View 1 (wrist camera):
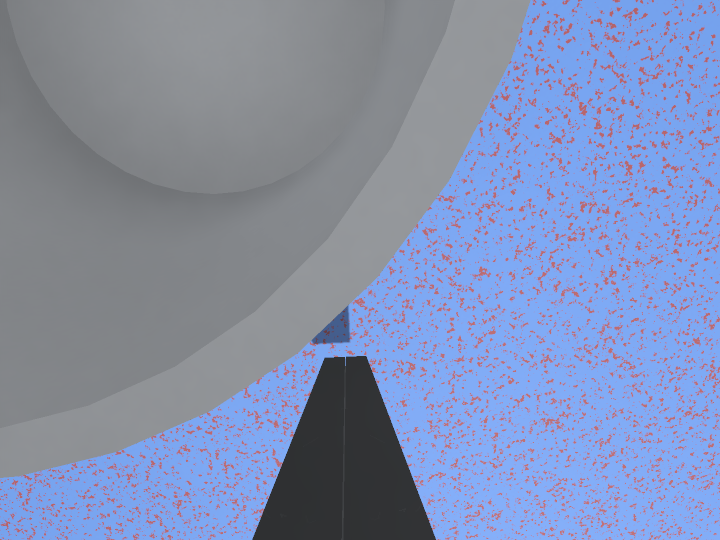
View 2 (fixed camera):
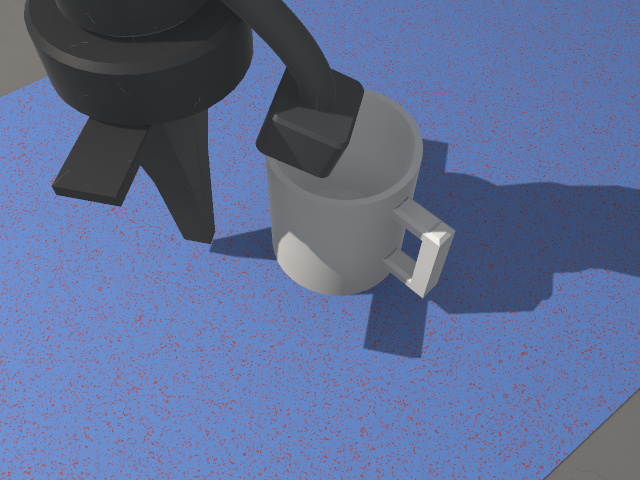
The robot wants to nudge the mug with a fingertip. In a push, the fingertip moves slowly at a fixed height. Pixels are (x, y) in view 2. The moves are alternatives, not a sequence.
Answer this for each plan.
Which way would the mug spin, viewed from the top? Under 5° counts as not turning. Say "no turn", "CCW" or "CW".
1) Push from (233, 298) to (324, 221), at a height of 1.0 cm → CW
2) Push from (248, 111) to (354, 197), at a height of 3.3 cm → CW
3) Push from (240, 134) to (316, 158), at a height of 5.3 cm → CW
